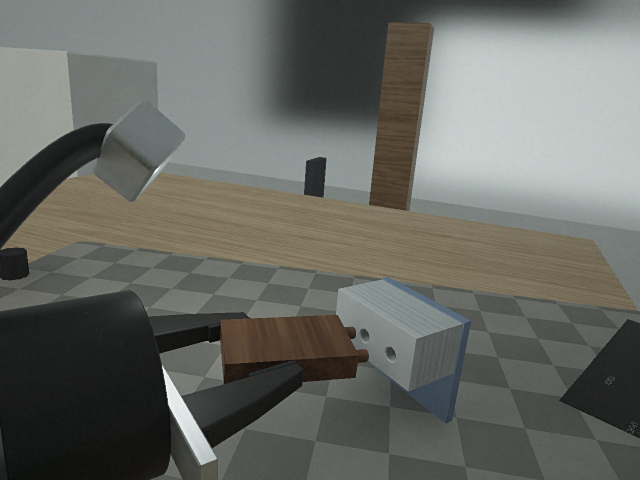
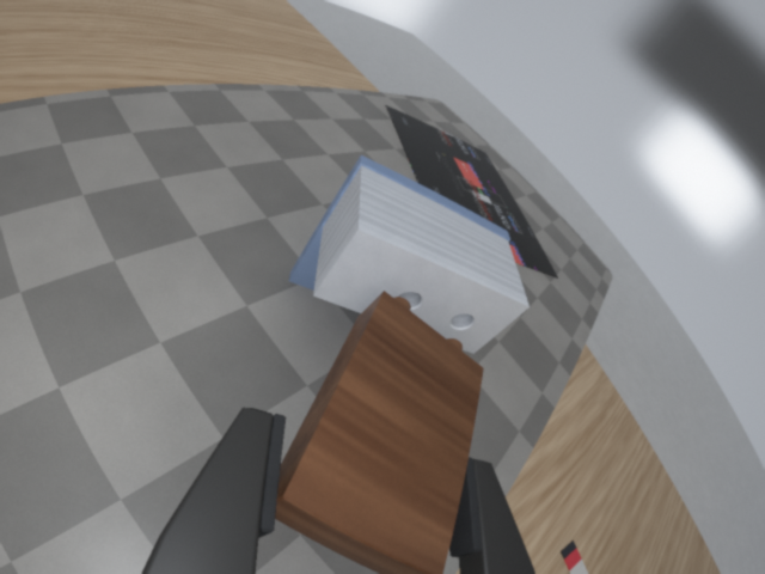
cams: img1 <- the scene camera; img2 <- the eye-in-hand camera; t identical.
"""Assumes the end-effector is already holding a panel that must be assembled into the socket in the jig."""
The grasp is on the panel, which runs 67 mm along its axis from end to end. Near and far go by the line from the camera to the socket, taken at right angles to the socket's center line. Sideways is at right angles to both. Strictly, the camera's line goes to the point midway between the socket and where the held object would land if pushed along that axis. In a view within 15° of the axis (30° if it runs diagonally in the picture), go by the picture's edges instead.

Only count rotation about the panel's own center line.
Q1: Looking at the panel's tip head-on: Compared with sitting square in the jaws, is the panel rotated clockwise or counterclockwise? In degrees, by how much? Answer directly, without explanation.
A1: Counterclockwise, 4°
